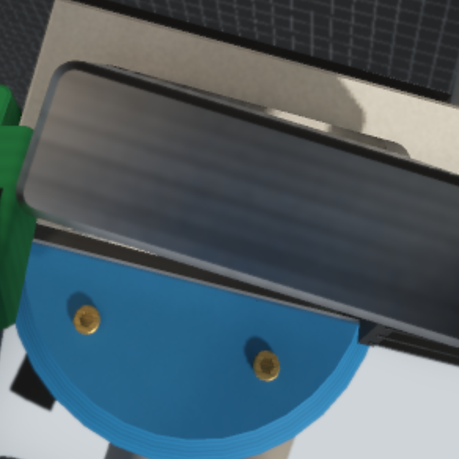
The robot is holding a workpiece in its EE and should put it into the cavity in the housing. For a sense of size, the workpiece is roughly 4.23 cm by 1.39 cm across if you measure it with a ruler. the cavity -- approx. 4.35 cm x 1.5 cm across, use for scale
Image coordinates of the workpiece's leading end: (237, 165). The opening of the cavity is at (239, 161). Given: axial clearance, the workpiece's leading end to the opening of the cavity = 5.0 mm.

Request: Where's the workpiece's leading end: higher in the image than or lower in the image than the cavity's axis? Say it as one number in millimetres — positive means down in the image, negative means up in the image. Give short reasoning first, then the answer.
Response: Leading end at (237, 165), cavity at (239, 161)
Gap along the axis ≈ 5.0 mm
Pushed straight in, it lands at (233, 158)
Its miss has a component of 3.1 px up in the image
Scale that way ≈ 7.92 px/mm
Offset = 3.1 / 7.92 = 0.4 mm
=> -0.4

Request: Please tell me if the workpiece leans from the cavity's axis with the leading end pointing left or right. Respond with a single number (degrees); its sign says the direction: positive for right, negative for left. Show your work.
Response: Leading end at (237, 165)
20 mm back along its center line: (257, 190)
If it were straight, that would be at (261, 203)
The difference has a component of 4.3 px left
At about 10.41 px/mm, that's 4.3 / 10.41 = 0.4 mm
Its rear end leans asin(0.4 / 20) = 1° that way, so its leading end points right
=> 1

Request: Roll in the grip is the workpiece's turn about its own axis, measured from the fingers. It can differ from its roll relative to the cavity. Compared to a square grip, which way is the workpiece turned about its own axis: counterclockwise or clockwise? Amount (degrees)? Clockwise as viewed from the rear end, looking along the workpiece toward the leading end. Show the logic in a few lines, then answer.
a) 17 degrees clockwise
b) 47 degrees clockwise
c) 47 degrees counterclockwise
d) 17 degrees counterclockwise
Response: Across its leading end, its midline runs from (223, 214) to (251, 116)
Square in the fingers, that would run from (238, 217) to (237, 114)
So it's rolled about 17° clockwise
=> a

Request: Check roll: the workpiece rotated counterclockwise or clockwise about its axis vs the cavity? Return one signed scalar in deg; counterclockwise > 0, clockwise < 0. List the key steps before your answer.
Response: Across its leading end, its midline runs from (223, 214) to (251, 116)
Matched to the cavity, that would run from (224, 215) to (250, 115)
So it's rolled about 2° clockwise
=> -2

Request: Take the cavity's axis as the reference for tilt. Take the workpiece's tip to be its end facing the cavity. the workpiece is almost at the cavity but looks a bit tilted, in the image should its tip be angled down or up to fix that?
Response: its tip should be angled up.

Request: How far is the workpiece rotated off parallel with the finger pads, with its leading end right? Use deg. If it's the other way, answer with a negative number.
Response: -2
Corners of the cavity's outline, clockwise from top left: (91, 59), (415, 147), (387, 262), (58, 174)
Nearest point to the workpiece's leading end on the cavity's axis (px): (244, 168)
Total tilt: 4 degrees
